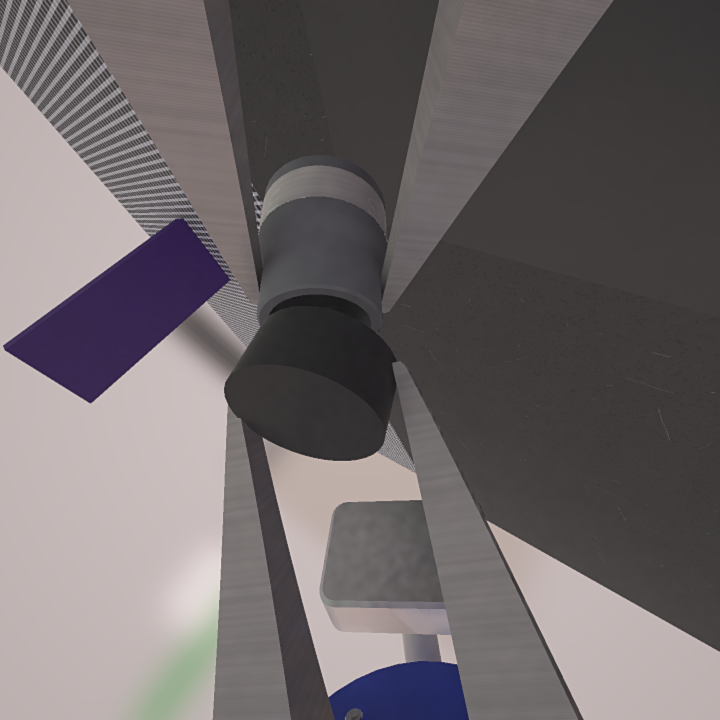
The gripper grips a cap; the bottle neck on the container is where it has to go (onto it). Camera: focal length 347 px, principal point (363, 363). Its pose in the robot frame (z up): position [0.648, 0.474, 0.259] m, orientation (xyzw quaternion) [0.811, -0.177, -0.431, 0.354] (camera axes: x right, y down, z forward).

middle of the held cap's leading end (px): (327, 362)
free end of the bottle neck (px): (320, 325)
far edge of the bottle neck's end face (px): (320, 352)
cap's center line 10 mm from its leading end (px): (312, 398)
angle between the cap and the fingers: 46 degrees
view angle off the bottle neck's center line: 58 degrees
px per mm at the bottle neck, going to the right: 4.3
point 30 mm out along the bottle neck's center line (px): (314, 457)
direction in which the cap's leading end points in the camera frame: [0.23, -0.74, 0.64]
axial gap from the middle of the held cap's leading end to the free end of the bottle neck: 8.8 mm
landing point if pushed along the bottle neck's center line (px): (328, 329)
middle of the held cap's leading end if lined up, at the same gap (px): (319, 359)

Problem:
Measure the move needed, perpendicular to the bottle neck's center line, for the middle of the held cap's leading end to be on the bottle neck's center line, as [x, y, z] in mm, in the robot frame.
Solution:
[0.3, 2.1, 1.0]

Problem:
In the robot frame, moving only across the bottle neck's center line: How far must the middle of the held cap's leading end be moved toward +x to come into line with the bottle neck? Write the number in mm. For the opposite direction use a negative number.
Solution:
0.3

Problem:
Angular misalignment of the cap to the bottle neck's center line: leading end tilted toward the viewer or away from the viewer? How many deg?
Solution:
away, 13 degrees

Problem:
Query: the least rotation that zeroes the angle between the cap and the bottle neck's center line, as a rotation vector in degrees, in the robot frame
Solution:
[19, 1, -8]

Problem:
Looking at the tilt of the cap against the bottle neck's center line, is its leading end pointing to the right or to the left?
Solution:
right

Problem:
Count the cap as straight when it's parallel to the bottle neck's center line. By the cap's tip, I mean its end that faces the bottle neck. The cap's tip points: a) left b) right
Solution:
b

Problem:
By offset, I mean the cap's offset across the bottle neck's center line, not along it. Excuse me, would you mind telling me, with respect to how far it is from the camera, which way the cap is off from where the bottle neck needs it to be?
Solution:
Too far from the camera

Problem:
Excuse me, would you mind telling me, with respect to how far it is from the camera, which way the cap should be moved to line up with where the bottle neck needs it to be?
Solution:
Nearer the camera

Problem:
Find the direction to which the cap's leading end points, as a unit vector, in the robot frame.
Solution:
[-0.41, 0.10, -0.91]

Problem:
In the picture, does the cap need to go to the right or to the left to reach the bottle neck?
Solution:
It needs to go to the left.

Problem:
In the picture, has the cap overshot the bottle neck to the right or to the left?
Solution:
It has overshot to the right.

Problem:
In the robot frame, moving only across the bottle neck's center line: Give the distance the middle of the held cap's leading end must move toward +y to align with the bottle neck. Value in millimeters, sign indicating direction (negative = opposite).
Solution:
2.1
